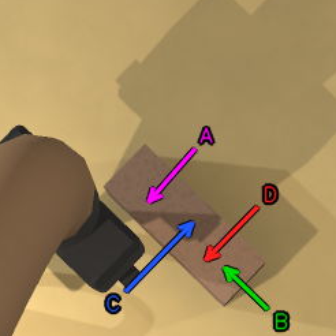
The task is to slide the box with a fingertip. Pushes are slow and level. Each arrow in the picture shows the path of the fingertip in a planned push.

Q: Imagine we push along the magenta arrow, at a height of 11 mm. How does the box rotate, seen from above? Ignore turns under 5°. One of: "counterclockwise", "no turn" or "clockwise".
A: counterclockwise
